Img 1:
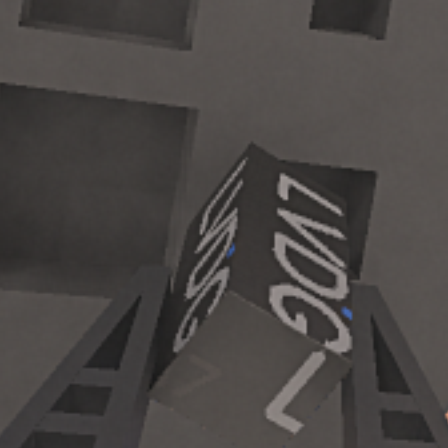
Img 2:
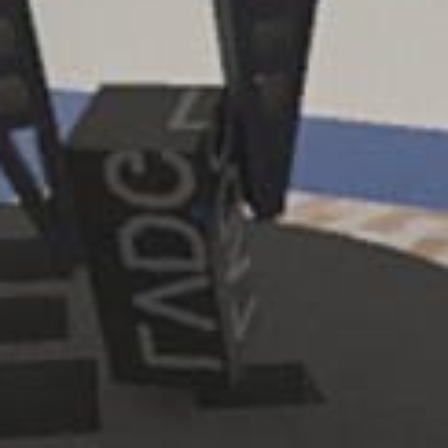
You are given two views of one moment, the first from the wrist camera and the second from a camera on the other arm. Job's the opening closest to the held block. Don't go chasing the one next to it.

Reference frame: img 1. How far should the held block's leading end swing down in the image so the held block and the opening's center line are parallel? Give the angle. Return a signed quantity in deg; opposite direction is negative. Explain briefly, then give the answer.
Leading end at (266, 212)
30 mm back along its center line: (256, 317)
If it were straight, that would be at (300, 269)
The difference has a component of 48.3 px down in the image
At about 6.59 px/mm, that's 48.3 / 6.59 = 7.3 mm
Its back end leans asin(7.3 / 30) = 14° that way, so its leading end points up in the image
Final answer: 14
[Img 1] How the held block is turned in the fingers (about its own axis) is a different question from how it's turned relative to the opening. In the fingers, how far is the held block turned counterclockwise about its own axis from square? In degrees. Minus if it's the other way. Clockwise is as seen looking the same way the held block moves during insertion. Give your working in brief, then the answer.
Across its leading end, its midline runs from (219, 183) to (313, 241)
Square in the fingers, that would run from (210, 207) to (323, 218)
So it's rolled about 29° clockwise
Final answer: -29
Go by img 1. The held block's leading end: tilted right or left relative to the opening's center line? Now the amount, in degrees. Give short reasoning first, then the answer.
Leading end at (266, 212)
30 mm back along its center line: (256, 317)
If it were straight, that would be at (300, 269)
The difference has a component of 42.8 px left
At about 6.71 px/mm, that's 42.8 / 6.71 = 6.4 mm
Its back end leans asin(6.4 / 30) = 12° that way, so its leading end points right
Final answer: right, 12°
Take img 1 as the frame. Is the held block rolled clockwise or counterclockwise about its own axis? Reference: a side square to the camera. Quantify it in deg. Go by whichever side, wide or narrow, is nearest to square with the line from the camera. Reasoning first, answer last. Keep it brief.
Across its leading end, its midline runs from (219, 183) to (313, 241)
Square to the camera, that would run from (210, 207) to (323, 218)
So it's rolled about 29° clockwise
Final answer: clockwise, 29°
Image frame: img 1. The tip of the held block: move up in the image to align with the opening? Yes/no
no
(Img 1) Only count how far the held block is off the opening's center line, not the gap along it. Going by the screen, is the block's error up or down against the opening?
The error is up on the screen.
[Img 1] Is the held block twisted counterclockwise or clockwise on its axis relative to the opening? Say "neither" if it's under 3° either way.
clockwise
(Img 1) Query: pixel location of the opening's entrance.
(315, 220)
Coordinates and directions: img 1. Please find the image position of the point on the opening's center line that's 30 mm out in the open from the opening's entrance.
(357, 275)
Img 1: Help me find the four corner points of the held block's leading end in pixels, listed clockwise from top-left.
(251, 141), (345, 200), (281, 280), (188, 225)
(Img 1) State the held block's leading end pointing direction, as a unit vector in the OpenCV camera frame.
[-0.01, -0.32, 0.95]
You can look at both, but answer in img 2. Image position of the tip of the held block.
(188, 350)
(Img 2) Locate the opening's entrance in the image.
(253, 384)
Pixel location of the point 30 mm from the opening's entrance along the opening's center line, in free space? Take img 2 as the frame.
(253, 210)
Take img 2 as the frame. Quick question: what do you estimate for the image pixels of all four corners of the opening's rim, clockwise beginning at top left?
(183, 367), (302, 361), (327, 403), (199, 410)
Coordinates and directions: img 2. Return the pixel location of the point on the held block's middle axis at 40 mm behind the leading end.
(148, 135)
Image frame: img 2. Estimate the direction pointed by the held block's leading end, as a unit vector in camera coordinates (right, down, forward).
[0.07, 0.73, 0.68]
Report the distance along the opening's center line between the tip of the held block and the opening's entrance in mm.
6.0 mm
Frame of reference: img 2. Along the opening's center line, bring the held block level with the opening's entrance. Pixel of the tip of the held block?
(189, 384)
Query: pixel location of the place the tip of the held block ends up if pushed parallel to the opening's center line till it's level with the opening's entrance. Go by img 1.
(261, 203)
